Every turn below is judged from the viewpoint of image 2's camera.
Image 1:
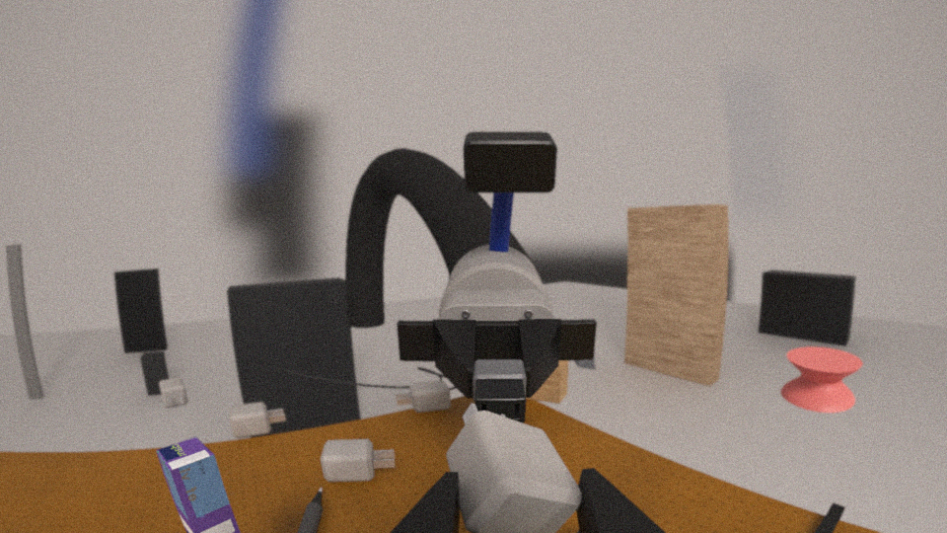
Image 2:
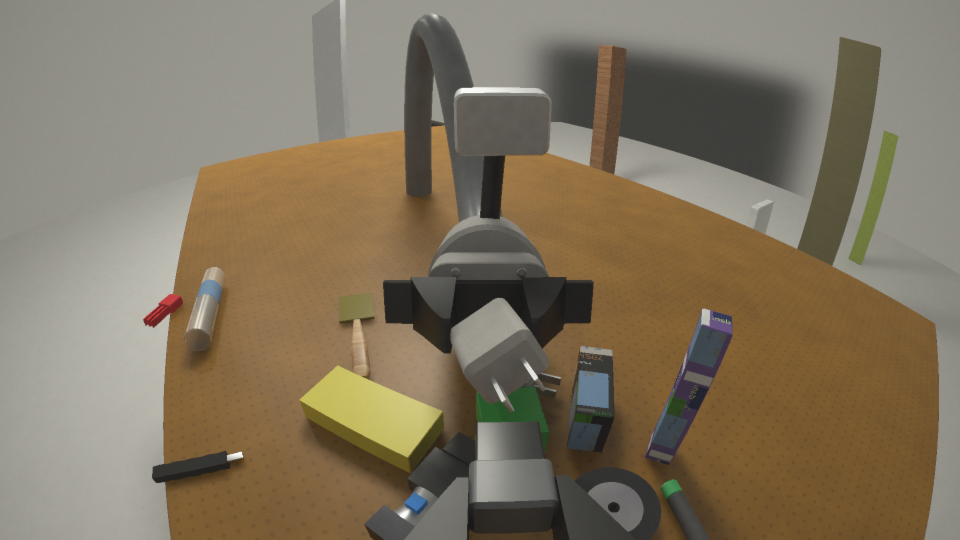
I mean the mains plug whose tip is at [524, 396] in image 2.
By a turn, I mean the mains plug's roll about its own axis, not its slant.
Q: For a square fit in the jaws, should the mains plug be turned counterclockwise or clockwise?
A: clockwise
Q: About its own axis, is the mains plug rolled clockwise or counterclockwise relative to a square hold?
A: counterclockwise
